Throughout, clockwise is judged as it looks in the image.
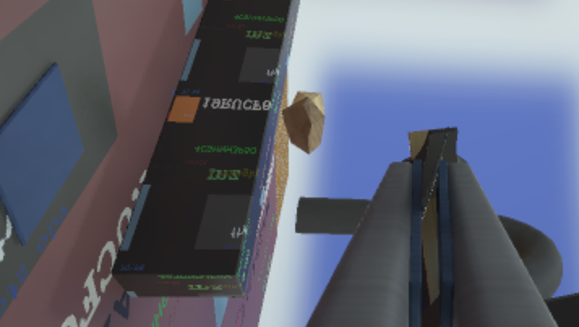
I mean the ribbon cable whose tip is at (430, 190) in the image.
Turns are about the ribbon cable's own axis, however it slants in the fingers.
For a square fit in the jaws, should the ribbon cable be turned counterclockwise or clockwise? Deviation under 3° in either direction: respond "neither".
counterclockwise
